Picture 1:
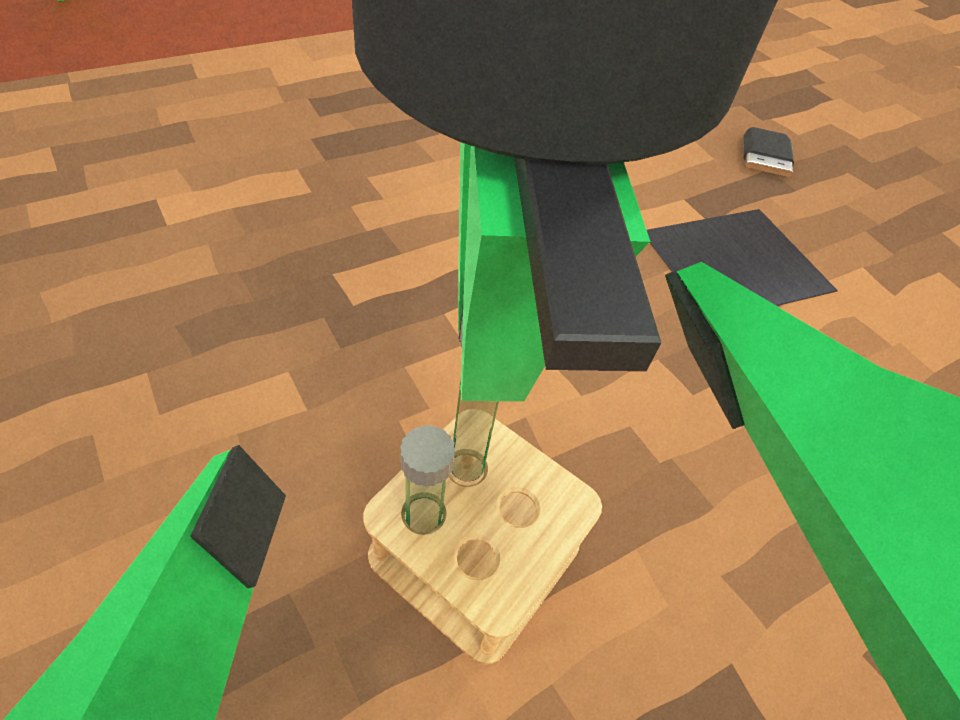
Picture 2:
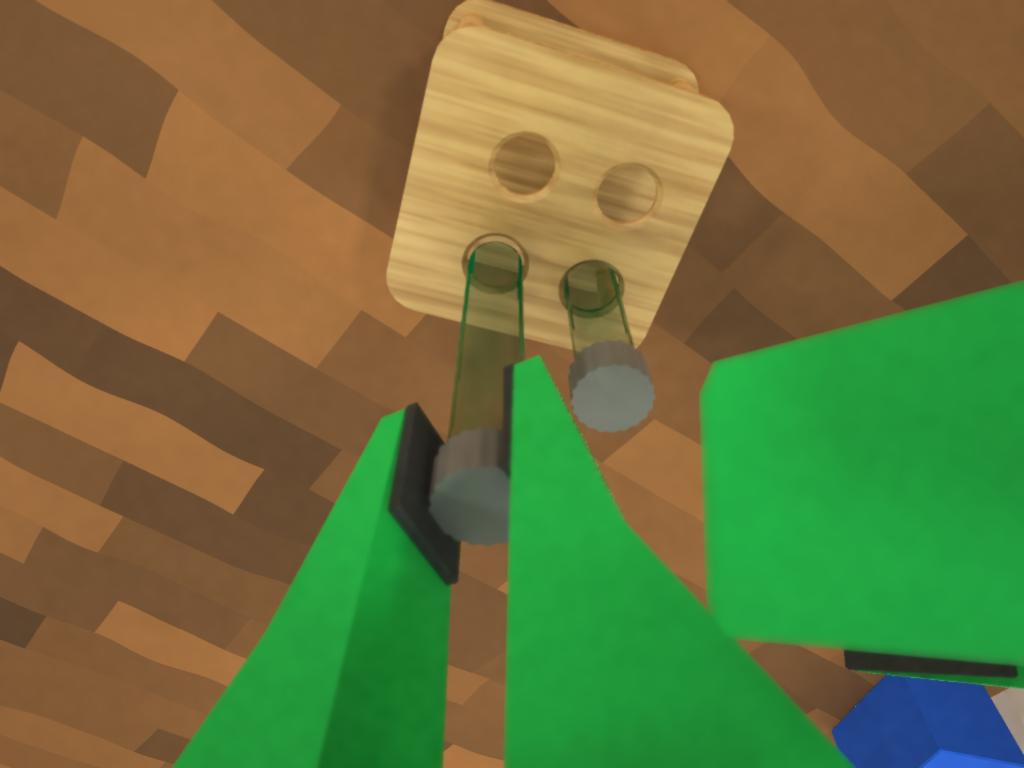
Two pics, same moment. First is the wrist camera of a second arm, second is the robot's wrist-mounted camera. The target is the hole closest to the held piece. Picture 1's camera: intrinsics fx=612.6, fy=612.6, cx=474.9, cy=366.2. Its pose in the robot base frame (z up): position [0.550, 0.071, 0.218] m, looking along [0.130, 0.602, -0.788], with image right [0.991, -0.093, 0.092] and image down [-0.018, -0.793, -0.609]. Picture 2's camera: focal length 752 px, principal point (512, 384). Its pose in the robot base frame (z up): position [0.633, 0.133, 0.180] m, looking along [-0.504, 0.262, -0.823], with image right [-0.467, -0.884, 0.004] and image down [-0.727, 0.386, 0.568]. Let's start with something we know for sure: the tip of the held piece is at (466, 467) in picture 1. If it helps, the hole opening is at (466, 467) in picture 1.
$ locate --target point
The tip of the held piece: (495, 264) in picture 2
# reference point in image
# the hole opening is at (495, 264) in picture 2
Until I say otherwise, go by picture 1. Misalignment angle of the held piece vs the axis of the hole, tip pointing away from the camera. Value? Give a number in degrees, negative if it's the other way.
-0.4

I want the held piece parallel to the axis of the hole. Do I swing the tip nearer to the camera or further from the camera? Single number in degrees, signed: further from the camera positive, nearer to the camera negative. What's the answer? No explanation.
+0.4

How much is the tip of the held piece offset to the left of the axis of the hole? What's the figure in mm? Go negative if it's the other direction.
0
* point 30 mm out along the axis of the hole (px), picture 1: (475, 419)
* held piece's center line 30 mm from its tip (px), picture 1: (475, 418)
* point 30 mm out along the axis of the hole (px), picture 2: (493, 337)
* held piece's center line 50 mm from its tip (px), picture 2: (488, 404)
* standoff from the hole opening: 0 mm
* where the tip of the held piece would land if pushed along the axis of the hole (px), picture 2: (495, 264)
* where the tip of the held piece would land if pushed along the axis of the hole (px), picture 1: (466, 467)

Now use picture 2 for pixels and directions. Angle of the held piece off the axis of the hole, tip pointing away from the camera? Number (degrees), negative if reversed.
-0.1
